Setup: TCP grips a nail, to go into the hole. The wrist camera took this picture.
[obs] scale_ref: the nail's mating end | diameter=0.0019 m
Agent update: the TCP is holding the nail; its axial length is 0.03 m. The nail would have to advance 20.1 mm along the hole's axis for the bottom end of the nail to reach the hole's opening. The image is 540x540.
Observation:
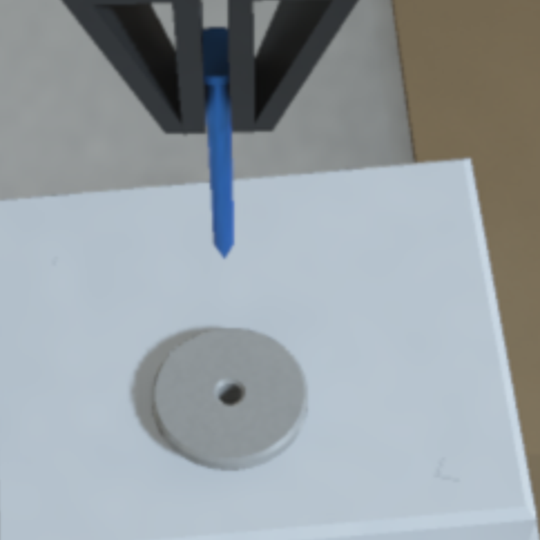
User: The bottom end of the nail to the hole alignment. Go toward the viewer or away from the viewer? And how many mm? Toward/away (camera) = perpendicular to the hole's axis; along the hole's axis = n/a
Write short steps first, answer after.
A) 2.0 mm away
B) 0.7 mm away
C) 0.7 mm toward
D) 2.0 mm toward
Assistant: Lower end at (224, 257), hole at (229, 392)
Gap along the axis ≈ 20.1 mm
Pushed straight in, it lands at (229, 375)
Its miss has a component of 17.1 px away from the viewer
Scale that way ≈ 8.41 px/mm
Offset = 17.1 / 8.41 = 2.0 mm
=> D
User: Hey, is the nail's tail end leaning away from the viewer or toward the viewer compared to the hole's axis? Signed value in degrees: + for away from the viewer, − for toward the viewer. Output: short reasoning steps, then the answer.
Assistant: Lower end at (224, 257)
30 mm back along its center line: (216, 52)
If it were straight, that would be at (213, 11)
The difference has a component of 39.3 px toward the viewer
At about 10.63 px/mm, that's 39.3 / 10.63 = 3.7 mm
Its tail end leans asin(3.7 / 30) = 7° that way, so its lower end points away from the viewer
=> -7
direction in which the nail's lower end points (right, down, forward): [0.01, 0.27, 0.96]
